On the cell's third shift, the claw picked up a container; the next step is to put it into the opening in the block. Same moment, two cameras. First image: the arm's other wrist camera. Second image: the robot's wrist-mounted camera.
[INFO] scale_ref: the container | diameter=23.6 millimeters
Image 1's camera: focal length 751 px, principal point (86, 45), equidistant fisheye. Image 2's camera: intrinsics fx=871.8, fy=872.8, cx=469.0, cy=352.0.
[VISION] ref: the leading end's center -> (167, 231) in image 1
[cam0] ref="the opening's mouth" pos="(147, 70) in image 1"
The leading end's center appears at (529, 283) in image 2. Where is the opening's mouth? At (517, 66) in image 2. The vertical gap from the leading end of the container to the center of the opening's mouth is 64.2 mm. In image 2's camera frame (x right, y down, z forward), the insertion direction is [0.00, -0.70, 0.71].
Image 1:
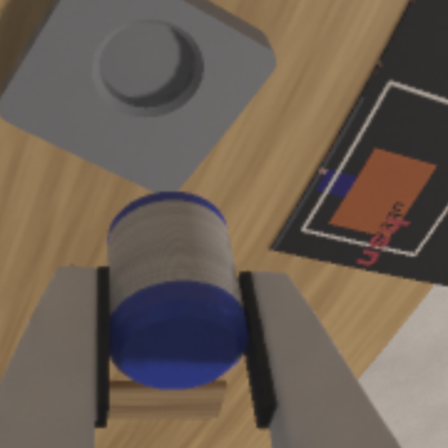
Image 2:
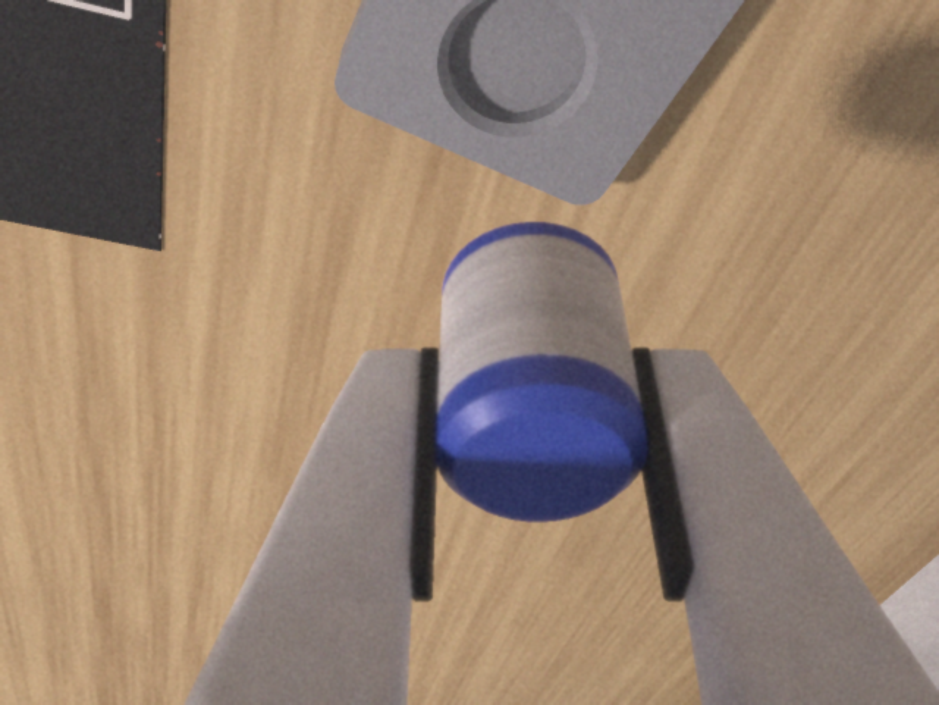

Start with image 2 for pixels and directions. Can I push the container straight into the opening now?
Yes. It's lined up and straight, so push it straight in.
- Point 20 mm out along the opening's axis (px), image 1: (151, 110)
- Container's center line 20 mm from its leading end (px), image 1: (174, 304)
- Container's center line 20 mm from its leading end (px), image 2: (536, 391)
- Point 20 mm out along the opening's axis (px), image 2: (521, 120)
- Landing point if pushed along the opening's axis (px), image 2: (512, 64)
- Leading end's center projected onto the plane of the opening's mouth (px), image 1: (150, 72)
